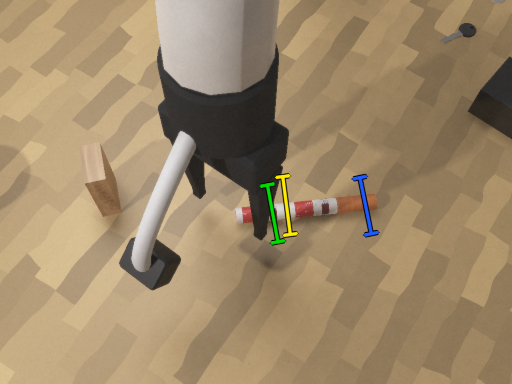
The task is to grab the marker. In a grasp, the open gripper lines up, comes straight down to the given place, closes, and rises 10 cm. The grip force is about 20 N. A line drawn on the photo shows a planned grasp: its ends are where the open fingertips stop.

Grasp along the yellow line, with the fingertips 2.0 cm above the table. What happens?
The fingers miss it, and close on air.
